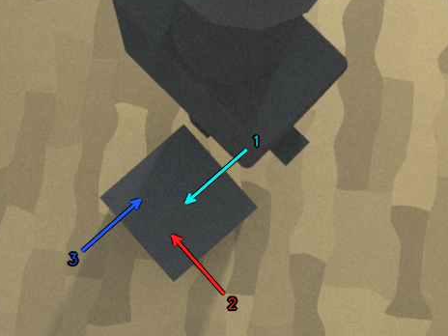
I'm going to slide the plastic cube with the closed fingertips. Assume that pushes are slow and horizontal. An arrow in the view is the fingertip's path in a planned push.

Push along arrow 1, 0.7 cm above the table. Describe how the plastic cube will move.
It slides along with almost no turn.
